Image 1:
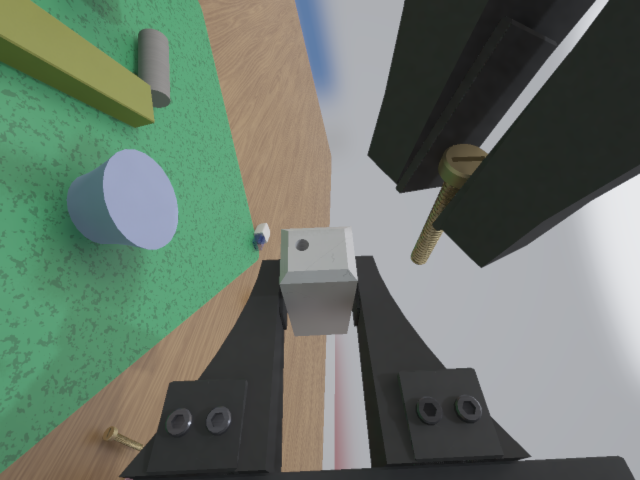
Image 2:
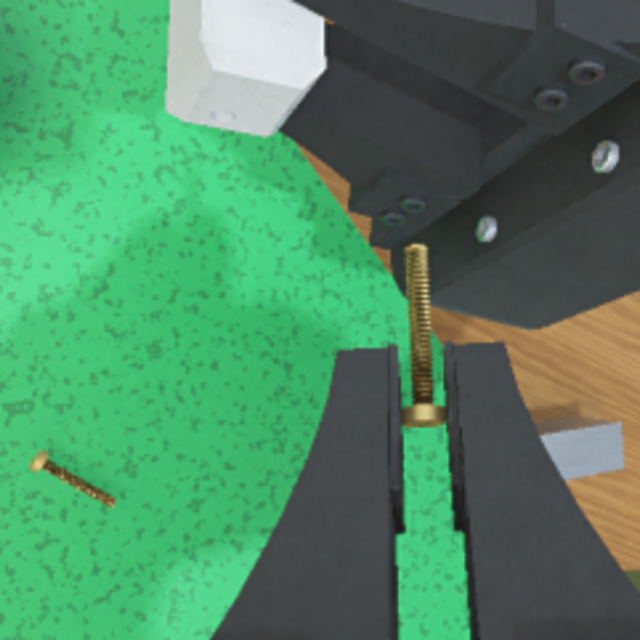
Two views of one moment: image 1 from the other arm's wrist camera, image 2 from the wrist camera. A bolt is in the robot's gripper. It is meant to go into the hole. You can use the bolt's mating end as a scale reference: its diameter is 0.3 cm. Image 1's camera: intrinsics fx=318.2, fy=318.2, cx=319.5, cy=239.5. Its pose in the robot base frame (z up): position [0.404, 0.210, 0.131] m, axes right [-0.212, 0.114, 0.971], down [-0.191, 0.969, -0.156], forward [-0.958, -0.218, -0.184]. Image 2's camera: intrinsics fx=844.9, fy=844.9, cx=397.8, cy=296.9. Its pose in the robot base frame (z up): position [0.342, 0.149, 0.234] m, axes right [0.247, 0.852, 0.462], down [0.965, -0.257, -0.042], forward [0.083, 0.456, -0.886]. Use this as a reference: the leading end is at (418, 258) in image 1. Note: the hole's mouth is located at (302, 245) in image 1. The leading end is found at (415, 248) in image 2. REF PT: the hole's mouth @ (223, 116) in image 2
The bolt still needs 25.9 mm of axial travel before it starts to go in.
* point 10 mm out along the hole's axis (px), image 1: (299, 224)
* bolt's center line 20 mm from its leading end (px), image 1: (459, 178)
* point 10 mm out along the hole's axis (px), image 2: (222, 177)
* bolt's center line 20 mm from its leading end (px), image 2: (423, 400)
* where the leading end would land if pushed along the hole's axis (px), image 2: (407, 73)
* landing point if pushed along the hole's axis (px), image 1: (392, 310)
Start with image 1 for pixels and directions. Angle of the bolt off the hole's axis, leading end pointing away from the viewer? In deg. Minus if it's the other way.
0
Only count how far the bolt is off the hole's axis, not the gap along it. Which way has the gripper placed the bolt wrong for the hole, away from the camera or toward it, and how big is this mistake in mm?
Toward the camera, 15 mm.
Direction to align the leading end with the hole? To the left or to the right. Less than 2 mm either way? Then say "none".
left
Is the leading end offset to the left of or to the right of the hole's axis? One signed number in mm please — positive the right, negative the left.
25
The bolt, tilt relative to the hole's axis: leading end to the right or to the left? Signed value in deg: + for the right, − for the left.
0
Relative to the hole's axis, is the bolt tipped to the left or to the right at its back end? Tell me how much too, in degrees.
0°
